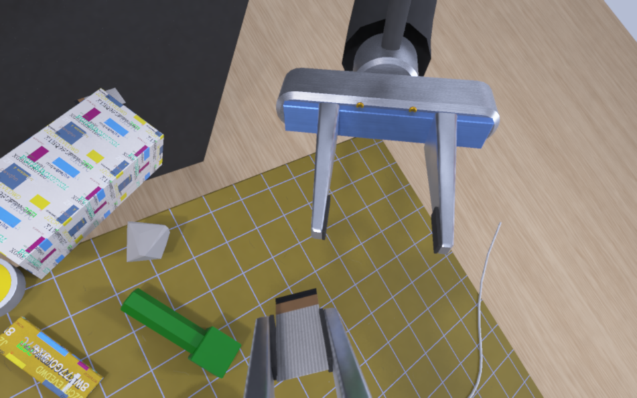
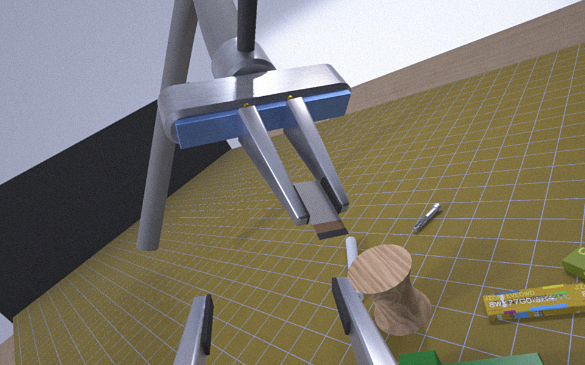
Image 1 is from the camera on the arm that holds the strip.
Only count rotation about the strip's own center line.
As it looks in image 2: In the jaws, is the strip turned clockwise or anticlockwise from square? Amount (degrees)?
11 degrees clockwise
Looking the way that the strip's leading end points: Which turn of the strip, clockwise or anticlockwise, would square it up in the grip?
Clockwise
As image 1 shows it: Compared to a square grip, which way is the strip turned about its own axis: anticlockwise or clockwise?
Anticlockwise
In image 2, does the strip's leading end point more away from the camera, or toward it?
Toward
